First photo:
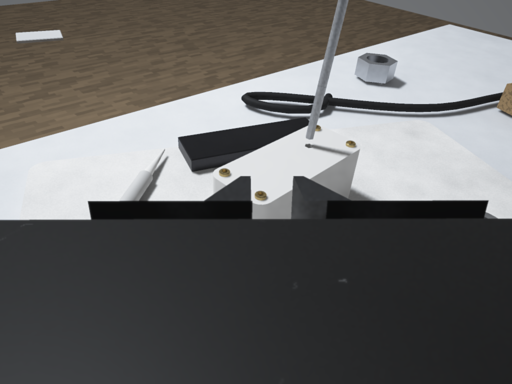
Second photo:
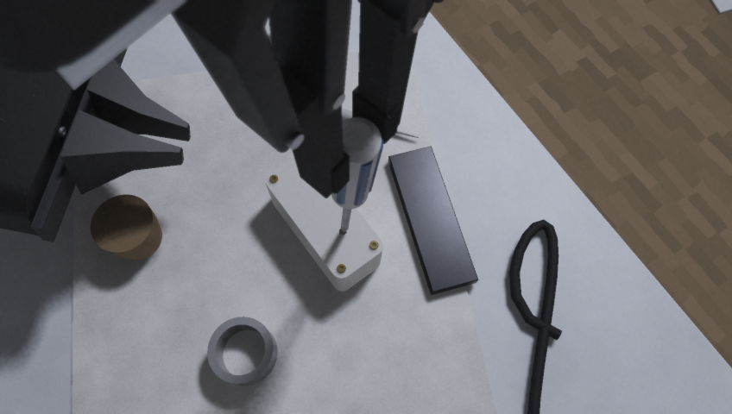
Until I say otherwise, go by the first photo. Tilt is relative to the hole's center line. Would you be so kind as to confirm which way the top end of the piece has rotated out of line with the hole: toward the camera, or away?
Away

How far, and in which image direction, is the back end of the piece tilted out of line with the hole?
4.7° to the right

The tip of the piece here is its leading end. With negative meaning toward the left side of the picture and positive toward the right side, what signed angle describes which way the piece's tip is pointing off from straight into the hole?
-4.7°

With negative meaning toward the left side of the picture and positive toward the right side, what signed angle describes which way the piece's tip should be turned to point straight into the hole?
+4.7°
